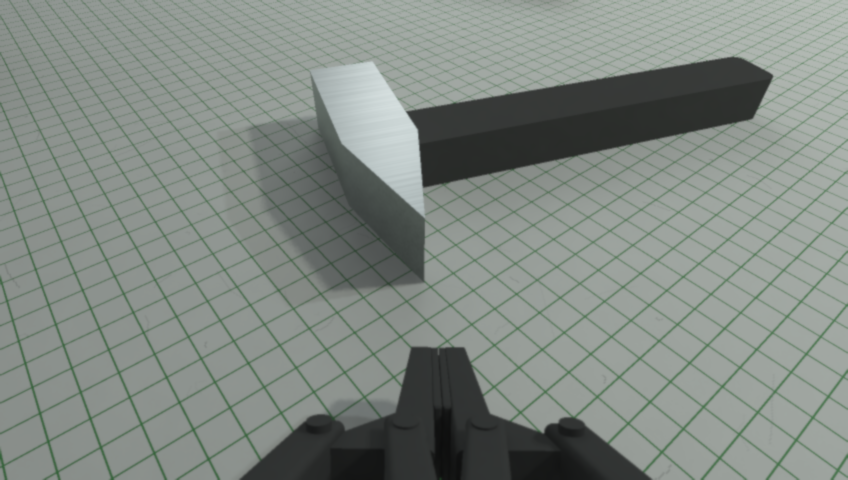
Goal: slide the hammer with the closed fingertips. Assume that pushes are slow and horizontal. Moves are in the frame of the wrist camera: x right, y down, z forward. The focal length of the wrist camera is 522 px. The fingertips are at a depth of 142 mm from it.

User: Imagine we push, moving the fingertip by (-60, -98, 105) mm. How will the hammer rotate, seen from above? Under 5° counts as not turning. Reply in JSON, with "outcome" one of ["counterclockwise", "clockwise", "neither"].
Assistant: {"outcome": "neither"}
